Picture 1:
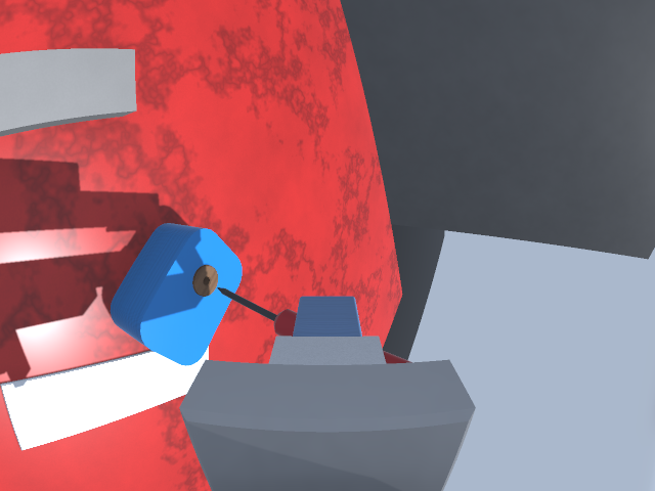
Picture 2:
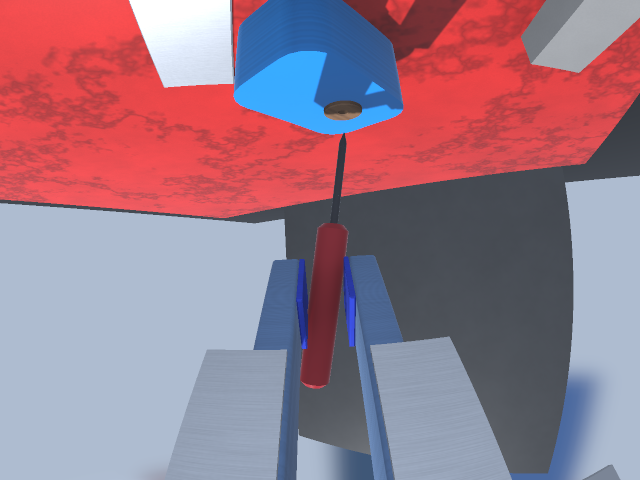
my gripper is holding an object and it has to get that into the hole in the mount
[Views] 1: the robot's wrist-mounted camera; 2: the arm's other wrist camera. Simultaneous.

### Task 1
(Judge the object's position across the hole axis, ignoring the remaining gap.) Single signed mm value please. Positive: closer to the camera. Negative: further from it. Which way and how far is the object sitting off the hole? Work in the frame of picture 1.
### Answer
1.6

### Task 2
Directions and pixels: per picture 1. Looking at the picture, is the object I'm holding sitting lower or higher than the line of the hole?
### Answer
lower

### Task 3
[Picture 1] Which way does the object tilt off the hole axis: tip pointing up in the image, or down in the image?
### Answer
up

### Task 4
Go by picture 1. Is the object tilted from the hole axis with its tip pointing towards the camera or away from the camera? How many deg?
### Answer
towards, 5°
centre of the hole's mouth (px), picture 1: (207, 281)
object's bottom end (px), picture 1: (217, 287)
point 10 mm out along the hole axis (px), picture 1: (220, 285)
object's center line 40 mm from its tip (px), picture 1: (286, 323)
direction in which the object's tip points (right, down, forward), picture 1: [-0.86, -0.29, 0.42]
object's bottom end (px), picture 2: (344, 132)
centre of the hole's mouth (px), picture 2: (343, 113)
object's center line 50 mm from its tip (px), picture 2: (329, 261)
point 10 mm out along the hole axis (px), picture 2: (345, 135)
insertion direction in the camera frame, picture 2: [-0.05, -1.00, 0.06]
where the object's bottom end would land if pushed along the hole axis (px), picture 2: (342, 110)
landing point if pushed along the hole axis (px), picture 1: (204, 283)
